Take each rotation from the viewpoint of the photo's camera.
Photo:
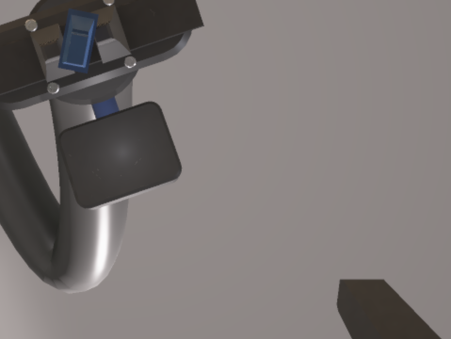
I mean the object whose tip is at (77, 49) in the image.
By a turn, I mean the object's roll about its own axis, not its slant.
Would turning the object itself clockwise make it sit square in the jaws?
no
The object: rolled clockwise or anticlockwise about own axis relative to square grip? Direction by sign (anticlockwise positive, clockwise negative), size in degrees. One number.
-30
